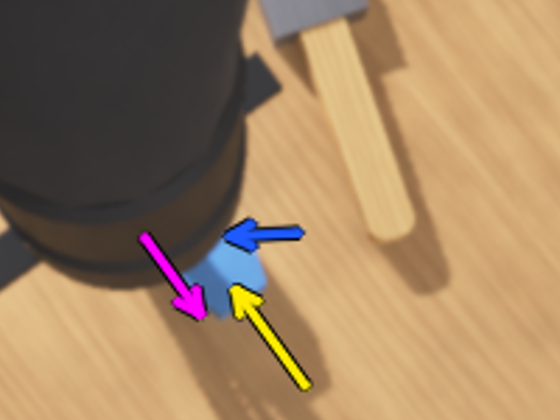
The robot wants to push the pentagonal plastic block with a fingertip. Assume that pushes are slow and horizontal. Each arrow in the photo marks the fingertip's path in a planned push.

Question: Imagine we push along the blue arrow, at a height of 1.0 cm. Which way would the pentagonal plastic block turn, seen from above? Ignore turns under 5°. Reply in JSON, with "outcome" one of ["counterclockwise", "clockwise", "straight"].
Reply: {"outcome": "counterclockwise"}
